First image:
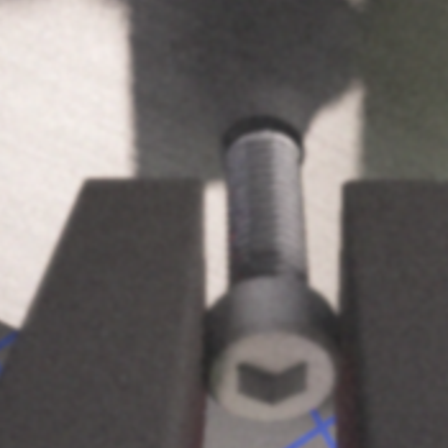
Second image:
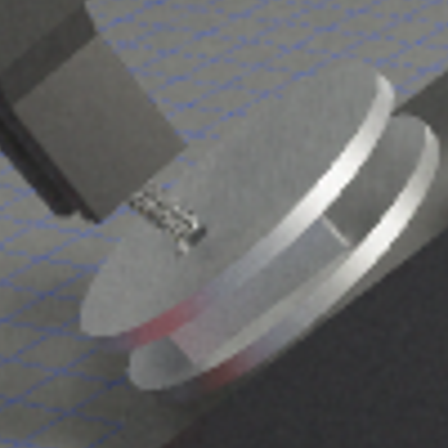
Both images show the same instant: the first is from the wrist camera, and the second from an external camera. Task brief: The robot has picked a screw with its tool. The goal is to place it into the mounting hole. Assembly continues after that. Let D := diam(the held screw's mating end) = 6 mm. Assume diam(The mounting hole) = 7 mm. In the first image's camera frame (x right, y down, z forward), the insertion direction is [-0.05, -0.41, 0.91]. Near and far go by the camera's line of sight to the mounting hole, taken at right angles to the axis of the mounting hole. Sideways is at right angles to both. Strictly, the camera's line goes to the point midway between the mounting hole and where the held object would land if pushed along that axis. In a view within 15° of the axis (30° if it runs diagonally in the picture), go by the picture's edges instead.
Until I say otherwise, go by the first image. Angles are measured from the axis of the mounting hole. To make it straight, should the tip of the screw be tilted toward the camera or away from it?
The tip should be tilted 7° away from the camera.

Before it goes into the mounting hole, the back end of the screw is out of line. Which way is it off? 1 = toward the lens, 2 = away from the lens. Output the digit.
2

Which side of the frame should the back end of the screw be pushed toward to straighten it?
Left

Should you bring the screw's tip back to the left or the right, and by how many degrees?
The right, 2°

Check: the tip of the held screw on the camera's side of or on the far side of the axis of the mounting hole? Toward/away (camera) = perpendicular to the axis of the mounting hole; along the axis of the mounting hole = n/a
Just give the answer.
Camera's side

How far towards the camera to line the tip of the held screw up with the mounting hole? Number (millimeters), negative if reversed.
-1
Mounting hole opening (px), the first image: (261, 153)
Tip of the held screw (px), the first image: (263, 160)
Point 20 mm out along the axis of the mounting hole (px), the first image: (261, 307)
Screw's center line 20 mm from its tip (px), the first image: (270, 348)
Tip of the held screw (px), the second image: (186, 230)
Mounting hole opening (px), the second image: (191, 241)
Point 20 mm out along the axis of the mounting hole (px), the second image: (113, 157)
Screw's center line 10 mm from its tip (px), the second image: (142, 194)
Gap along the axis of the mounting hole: 2 mm
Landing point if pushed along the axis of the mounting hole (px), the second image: (193, 238)
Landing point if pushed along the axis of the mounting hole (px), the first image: (263, 146)
